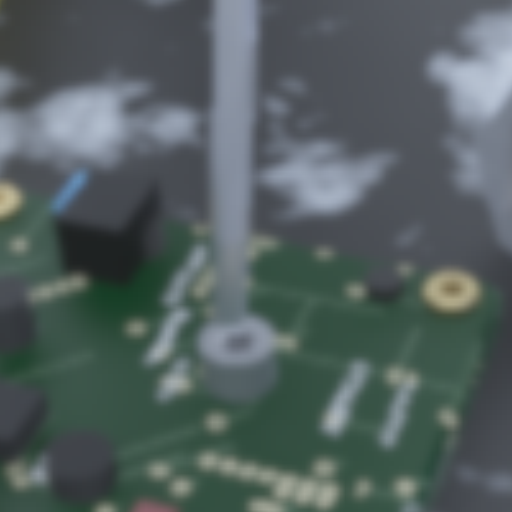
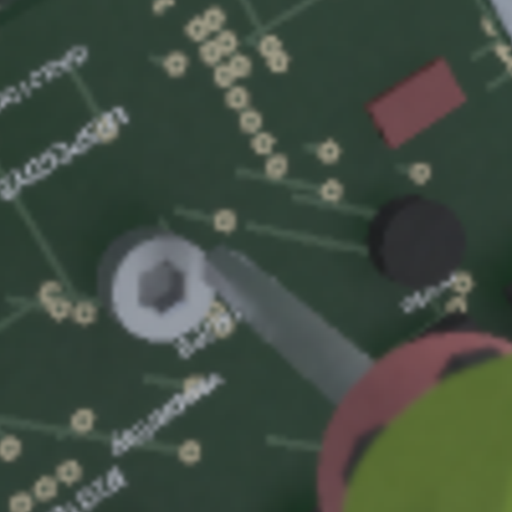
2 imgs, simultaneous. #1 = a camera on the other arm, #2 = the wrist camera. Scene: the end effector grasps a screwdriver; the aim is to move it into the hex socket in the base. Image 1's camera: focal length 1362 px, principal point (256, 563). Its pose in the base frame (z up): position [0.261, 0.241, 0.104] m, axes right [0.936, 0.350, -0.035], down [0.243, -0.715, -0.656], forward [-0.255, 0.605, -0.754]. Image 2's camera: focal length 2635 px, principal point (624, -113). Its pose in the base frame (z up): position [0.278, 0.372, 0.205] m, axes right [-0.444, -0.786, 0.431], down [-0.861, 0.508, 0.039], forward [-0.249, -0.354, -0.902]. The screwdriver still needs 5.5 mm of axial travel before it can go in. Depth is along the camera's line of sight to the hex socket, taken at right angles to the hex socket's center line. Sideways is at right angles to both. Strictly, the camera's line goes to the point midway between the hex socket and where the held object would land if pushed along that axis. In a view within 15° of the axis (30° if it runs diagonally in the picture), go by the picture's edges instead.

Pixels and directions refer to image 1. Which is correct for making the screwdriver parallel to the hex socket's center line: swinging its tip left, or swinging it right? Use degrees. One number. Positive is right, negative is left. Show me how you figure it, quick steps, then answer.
Tip at (228, 321)
20 mm back along its center line: (232, 136)
If it were straight, that would be at (217, 144)
The difference has a component of 15.2 px right
At about 11.18 px/mm, that's 15.2 / 11.18 = 1.4 mm
Its rear end leans asin(1.4 / 20) = 4° that way, so its tip points left
So: 4
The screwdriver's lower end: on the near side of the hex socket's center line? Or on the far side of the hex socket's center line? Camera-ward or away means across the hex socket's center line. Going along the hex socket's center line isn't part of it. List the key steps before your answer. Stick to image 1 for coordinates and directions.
Image 1: tip at (228, 321), hex socket at (237, 340)
Image 2: tip at (220, 265), hex socket at (164, 289)
Let g be the gap along the axis, d the offset away from image 1's camera, and s the offset to the right in image 1
s ≈ -0.7 mm
In image 1 it looks 1.9 mm out along the axis: 0.77 g + 0.64 d = 1.9
In image 2 it looks -3.6 mm across the axis (down is positive): 1.0 d - 0.02 s = -3.6
Solving: g = 5.5 mm, d = -3.6 mm
So: near side
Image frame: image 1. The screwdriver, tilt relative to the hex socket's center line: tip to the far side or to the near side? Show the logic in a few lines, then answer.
Tip at (228, 321)
20 mm back along its center line: (232, 136)
If it were straight, that would be at (217, 144)
The difference has a component of 7.2 px to the far side
At about 6.15 px/mm, that's 7.2 / 6.15 = 1.2 mm
Its rear end leans asin(1.2 / 20) = 3° that way, so its tip points to the near side
So: near side
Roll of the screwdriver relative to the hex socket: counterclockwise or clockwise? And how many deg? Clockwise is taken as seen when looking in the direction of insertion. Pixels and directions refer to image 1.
Hard to tell from this view: somewhere between 14 degrees clockwise and 15 degrees counterclockwise. A closer look or another angle would help.
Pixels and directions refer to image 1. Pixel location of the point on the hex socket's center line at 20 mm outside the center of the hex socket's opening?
(227, 174)
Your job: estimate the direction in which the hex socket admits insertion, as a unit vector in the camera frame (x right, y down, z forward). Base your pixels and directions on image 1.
[0.03, 0.66, 0.75]
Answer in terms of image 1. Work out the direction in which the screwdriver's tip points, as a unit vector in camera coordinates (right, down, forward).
[-0.03, 0.70, 0.71]
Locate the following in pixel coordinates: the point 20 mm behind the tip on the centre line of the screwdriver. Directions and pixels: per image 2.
(282, 319)
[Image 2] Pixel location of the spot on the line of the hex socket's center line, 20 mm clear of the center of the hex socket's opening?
(243, 340)
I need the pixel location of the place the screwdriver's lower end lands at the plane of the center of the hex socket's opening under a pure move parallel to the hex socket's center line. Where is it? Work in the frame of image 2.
(199, 253)
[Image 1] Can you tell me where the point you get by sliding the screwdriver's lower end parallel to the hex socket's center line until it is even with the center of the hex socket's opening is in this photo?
(231, 363)
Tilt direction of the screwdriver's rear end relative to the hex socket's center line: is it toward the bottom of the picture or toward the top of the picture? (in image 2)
down
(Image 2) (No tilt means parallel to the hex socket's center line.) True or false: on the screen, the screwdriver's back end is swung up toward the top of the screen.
False
